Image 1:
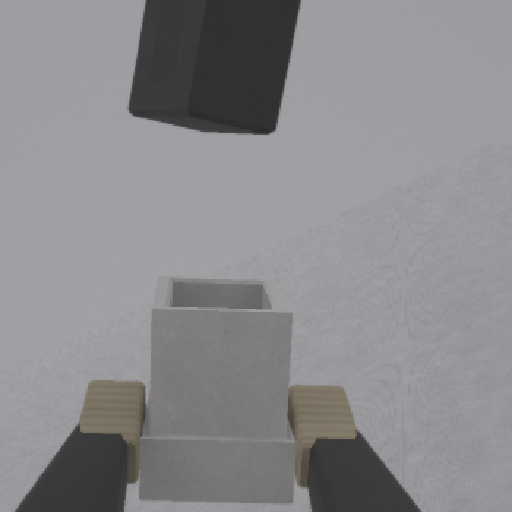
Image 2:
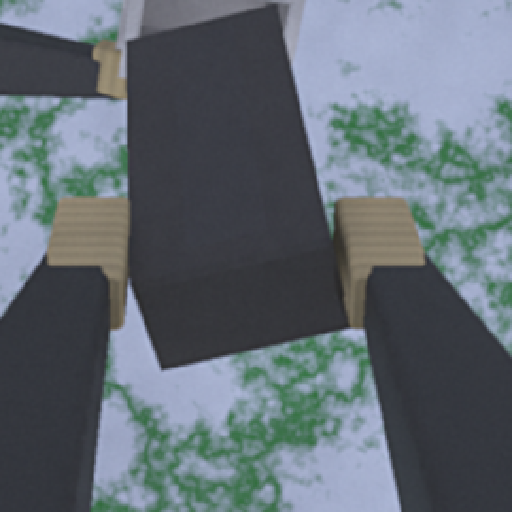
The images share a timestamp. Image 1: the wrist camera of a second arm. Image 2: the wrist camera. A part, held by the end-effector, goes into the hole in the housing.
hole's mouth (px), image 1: (219, 292)
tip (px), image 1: (197, 125)
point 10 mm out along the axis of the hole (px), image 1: (221, 233)
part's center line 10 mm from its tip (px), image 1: (208, 62)
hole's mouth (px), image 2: (211, 36)
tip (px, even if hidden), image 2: (211, 59)
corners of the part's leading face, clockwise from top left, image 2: (131, 41), (272, 6), (288, 76), (153, 109)
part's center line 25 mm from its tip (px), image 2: (221, 136)
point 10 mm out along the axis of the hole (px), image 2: (212, 52)
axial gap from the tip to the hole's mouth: 27.6 mm
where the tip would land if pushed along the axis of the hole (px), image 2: (209, 12)
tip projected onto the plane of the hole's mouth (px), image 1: (193, 293)
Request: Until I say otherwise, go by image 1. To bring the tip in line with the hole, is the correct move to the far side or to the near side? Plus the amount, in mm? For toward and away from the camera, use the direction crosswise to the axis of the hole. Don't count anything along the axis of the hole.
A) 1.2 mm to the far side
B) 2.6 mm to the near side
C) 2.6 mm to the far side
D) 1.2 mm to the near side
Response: A
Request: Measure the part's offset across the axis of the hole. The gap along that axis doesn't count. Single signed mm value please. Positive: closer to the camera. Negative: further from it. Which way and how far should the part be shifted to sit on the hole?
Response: -1.2
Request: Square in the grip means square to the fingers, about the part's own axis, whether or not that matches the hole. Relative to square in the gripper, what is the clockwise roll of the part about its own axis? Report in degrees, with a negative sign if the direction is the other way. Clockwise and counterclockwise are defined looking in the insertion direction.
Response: -14
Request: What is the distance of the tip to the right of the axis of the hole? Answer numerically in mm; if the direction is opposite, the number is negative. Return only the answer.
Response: -4.5
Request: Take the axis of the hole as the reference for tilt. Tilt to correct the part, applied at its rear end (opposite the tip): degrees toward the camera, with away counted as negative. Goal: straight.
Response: 5°
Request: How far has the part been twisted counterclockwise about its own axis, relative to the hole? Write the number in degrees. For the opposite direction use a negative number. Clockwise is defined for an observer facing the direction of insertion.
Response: 24
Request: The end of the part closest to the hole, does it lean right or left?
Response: It leans left.
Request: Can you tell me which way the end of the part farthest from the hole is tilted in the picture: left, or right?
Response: Right
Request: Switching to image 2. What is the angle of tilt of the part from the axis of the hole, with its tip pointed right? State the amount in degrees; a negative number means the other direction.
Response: -3
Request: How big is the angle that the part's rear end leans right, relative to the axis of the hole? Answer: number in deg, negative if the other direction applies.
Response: 3
